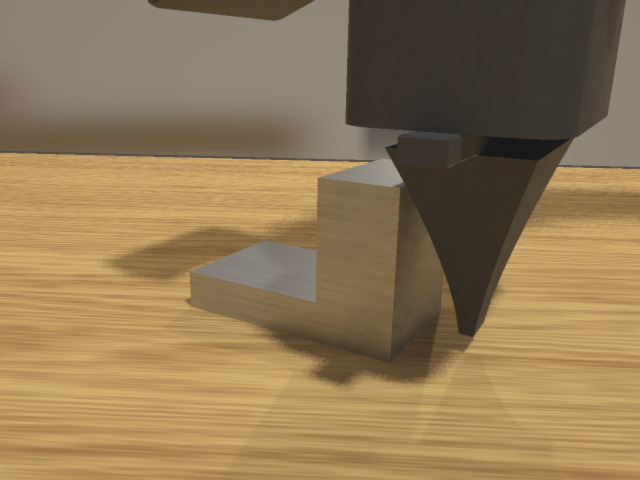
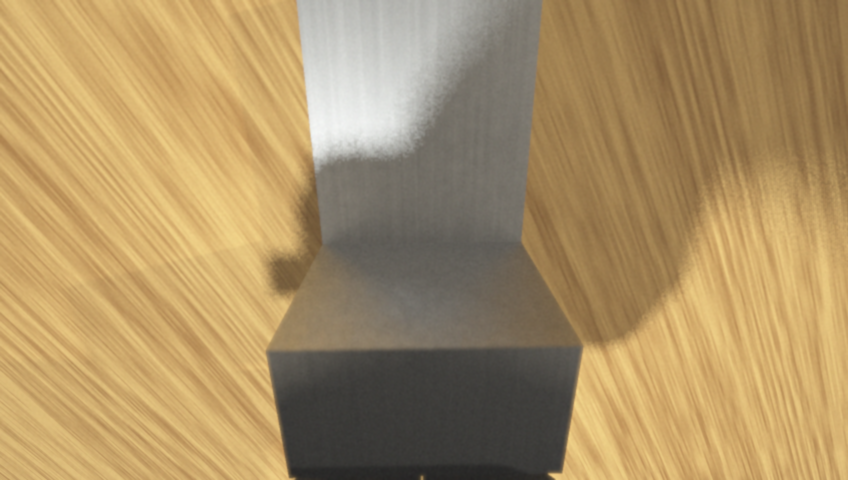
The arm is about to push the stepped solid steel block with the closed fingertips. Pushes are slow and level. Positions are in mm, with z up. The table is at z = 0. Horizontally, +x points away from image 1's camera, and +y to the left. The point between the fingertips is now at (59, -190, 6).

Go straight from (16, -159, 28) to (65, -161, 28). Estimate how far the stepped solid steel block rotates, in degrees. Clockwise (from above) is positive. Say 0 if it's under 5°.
-19
